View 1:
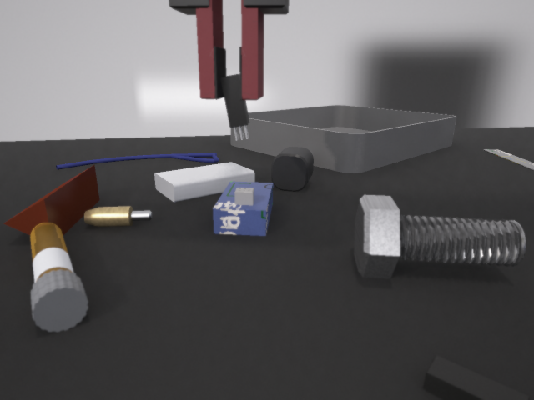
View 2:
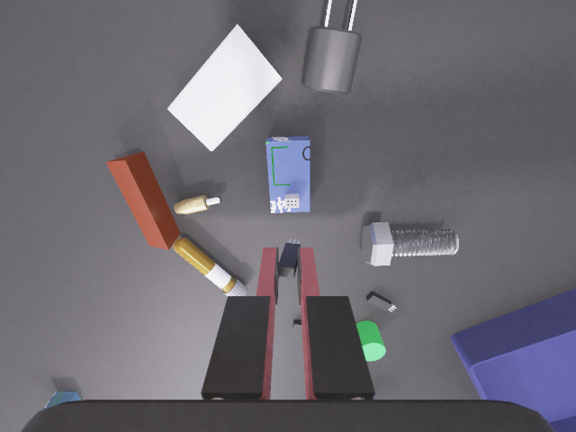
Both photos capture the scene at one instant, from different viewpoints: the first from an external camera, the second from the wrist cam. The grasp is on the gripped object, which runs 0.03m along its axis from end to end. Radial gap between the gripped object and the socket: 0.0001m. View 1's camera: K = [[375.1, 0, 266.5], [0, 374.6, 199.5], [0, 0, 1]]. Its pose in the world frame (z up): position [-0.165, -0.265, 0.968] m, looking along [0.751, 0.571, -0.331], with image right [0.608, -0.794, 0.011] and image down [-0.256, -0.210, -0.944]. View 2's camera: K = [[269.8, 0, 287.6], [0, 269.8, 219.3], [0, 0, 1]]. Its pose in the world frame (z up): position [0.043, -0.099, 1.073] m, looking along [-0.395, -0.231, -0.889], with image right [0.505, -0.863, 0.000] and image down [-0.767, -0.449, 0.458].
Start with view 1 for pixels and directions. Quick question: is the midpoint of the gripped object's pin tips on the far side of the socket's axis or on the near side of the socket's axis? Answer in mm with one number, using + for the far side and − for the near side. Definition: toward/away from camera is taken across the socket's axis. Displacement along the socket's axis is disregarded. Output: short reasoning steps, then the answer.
View 1: tip at [242, 139], socket at [244, 189]
View 2: tip at [294, 241], socket at [291, 203]
Let g be the gap along the axis, d the offset away from view 1's camera, and s the offset to the right in view 1
s ≈ -0.8 mm
In view 1 it looks 24.2 mm out along the axis: 0.95 g + 0.3 d = 24.2
In view 2 it looks 22.9 mm out along the axis: 0.4 g - 0.91 d - 0.14 s = 22.9
Solving: g = 29.3 mm, d = -12.2 mm
=> -12.2
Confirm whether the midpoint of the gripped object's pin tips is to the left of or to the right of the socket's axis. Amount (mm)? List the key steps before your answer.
Tip at [242, 139], socket at [244, 189]
Gap along the axis ≈ 29.3 mm
Pushed straight in, it lands at [243, 196]
Its miss has a component of 1.6 px left
Scale that way ≈ 1.92 px/mm
Offset = 1.6 / 1.92 = 0.8 mm
=> left, 0.8 mm
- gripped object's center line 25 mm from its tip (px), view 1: [232, 85]
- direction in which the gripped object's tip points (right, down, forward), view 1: [0.16, 0.94, 0.31]
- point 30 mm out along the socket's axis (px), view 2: [292, 224]
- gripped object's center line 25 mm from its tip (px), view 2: [287, 267]
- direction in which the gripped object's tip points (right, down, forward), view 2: [0.17, -0.46, 0.87]
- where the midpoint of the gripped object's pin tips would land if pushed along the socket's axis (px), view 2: [293, 219]
